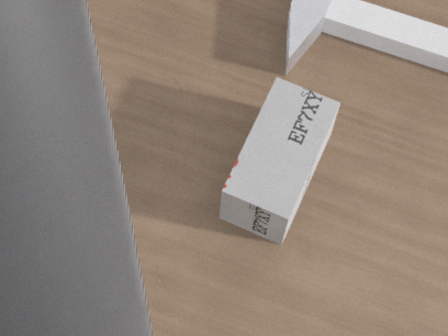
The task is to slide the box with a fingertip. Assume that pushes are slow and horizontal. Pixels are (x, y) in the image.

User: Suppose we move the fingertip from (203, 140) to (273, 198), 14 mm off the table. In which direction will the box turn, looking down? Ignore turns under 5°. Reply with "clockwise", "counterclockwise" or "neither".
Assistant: counterclockwise
